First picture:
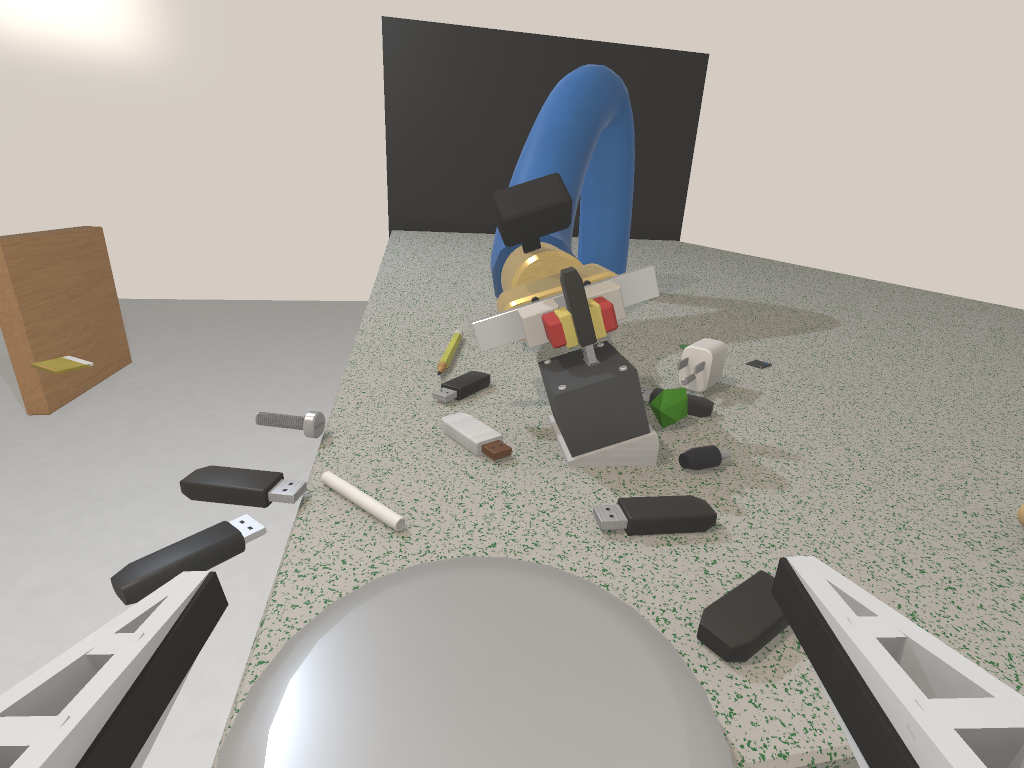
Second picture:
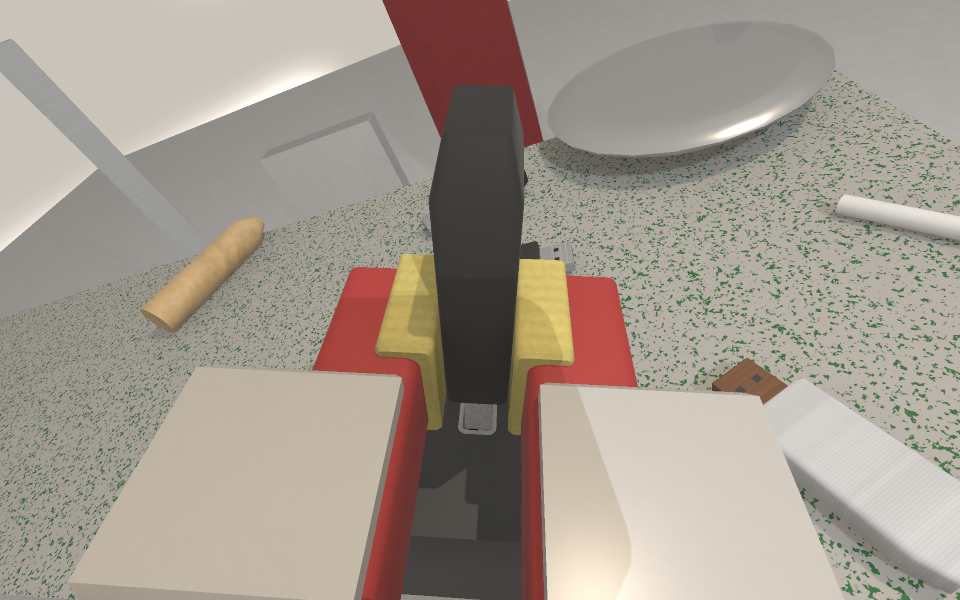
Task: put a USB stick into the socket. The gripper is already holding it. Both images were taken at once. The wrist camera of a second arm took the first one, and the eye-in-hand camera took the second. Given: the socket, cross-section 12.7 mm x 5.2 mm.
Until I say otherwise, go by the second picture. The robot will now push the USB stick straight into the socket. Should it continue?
Yes. It's lined up and straight, so guide it straight in.
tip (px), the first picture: (590, 360)
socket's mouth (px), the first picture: (591, 360)
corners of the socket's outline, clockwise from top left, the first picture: (584, 358), (592, 355), (598, 362), (589, 365)
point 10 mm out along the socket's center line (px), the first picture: (587, 344)
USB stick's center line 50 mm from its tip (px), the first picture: (569, 275)
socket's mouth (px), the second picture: (479, 398)
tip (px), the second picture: (480, 399)
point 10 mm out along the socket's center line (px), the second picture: (479, 366)
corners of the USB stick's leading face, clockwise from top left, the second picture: (470, 371), (493, 372), (491, 430), (465, 428)
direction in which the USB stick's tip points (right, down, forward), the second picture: [0.00, 0.70, 0.72]
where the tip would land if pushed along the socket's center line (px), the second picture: (480, 399)
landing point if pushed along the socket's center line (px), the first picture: (590, 360)
